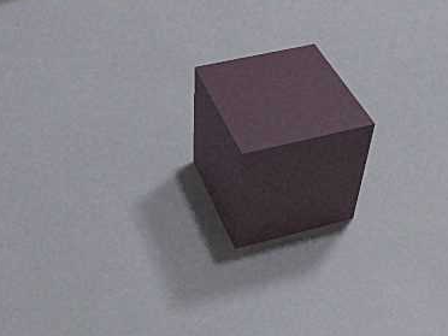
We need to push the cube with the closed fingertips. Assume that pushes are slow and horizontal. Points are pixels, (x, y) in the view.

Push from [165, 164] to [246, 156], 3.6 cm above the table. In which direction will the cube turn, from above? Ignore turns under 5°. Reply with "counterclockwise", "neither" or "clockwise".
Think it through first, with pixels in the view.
In the view, it goes mostly right.
The center of mass is at [275, 144]. Projected to the push's height, it's at [276, 137].
The push's line passes below the center of mass.
Pushing right, below the center of mass, turns it counterclockwise.
Answer: counterclockwise
